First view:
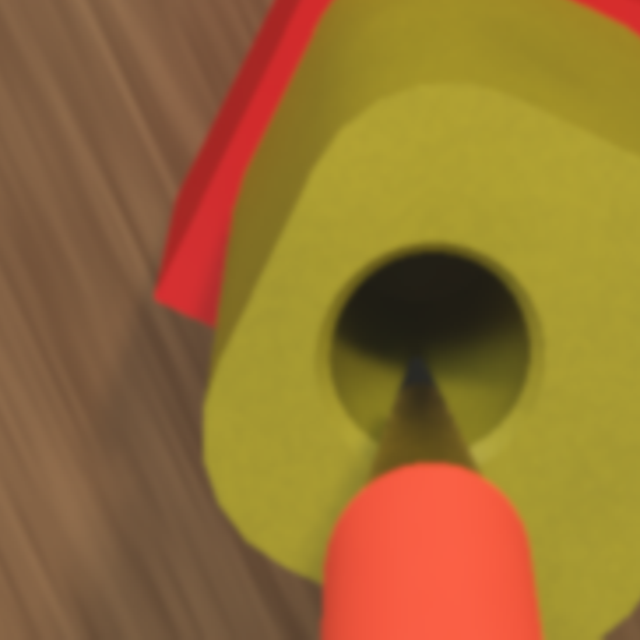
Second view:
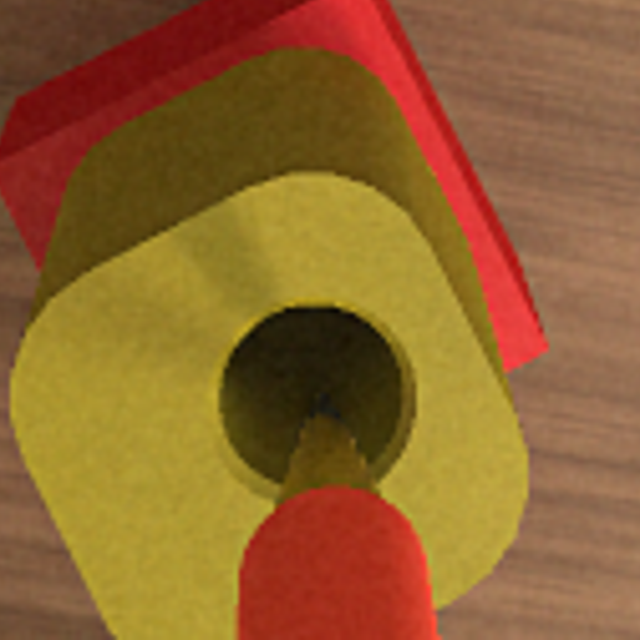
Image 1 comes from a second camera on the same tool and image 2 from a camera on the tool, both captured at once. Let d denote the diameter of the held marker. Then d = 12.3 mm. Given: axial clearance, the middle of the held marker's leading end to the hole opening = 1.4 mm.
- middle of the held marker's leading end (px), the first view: [416, 365]
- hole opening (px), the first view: [430, 359]
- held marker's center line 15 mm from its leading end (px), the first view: [422, 470]
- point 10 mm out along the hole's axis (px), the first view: [435, 426]
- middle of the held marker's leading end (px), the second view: [322, 400]
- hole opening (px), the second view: [311, 402]
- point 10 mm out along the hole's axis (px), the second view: [314, 461]
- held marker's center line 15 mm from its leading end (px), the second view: [328, 493]
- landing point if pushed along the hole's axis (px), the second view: [321, 392]
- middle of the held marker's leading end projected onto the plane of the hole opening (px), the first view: [416, 357]
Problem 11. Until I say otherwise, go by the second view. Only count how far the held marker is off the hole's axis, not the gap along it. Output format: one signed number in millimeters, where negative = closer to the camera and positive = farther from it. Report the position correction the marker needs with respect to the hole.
0.7
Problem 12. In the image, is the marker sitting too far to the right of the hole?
Yes
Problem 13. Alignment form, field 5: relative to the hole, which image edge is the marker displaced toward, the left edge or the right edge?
Right edge
